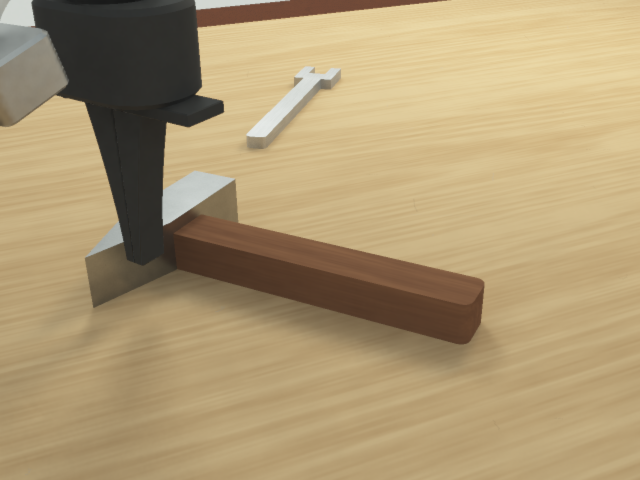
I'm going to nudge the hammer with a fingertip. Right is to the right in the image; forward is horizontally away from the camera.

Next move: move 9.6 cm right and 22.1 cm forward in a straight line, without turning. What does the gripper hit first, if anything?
The hammer
